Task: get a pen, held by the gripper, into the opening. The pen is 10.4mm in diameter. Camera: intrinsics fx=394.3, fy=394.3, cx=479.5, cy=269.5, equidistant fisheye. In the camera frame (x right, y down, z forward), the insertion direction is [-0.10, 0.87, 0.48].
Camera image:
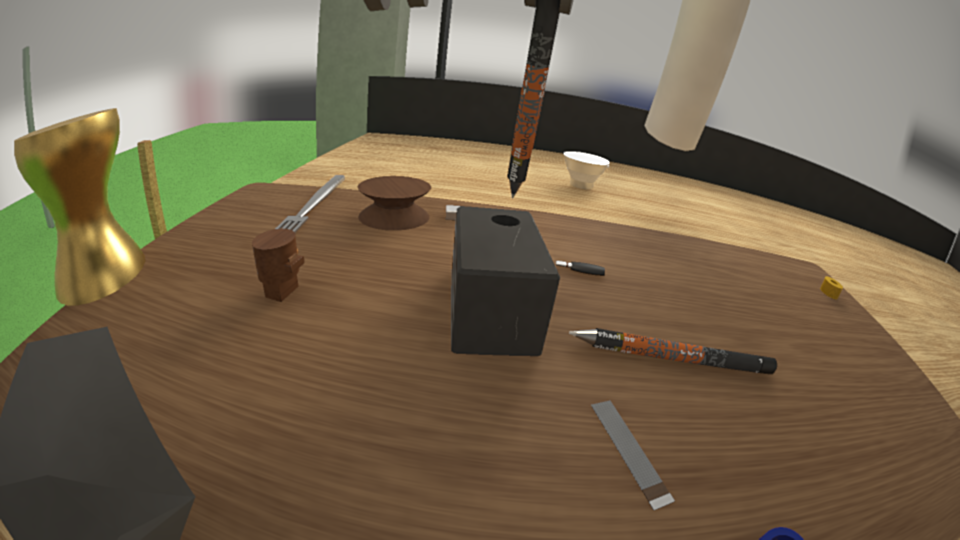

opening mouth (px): (505, 220)
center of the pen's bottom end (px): (512, 197)
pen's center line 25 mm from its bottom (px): (519, 160)
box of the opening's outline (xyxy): [490, 214, 520, 226]
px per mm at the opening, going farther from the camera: 0.6
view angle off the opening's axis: 69 degrees
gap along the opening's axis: 14 mm
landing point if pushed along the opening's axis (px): (509, 220)

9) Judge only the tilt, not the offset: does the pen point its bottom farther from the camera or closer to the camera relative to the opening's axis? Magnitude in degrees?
19 degrees farther

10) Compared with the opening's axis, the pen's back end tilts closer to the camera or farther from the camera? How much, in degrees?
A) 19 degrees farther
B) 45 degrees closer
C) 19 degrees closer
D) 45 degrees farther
C

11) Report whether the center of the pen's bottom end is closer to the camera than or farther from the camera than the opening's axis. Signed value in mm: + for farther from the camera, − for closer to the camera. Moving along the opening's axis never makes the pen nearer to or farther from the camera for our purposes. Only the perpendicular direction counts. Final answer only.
0
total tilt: 20 degrees
